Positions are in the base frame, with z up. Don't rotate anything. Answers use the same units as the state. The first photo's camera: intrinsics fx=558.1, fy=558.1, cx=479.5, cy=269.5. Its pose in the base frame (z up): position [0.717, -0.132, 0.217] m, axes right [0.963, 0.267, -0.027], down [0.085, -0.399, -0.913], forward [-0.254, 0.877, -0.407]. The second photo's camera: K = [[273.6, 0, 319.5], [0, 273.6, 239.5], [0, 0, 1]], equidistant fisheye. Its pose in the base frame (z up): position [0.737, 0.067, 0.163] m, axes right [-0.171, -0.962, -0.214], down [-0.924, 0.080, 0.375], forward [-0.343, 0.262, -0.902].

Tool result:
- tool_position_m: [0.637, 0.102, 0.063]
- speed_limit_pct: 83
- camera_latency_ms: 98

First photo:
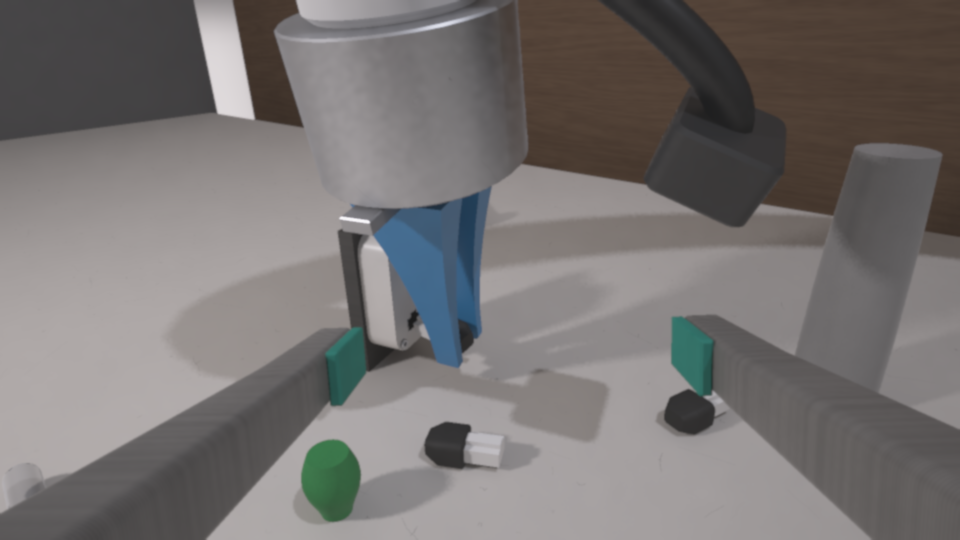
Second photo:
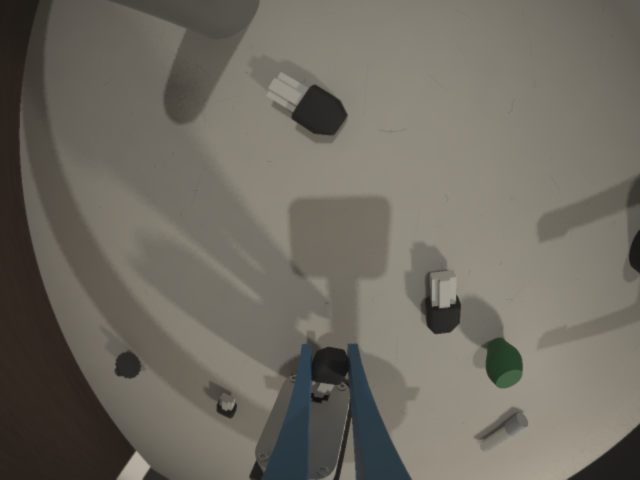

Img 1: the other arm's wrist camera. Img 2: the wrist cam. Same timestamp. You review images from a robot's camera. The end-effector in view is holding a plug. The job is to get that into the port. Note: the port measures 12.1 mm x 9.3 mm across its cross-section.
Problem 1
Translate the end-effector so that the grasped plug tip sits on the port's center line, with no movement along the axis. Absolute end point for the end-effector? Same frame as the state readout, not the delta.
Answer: [0.637, 0.102, 0.063]
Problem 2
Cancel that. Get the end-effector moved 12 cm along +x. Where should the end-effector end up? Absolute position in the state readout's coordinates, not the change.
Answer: [0.757, 0.102, 0.063]
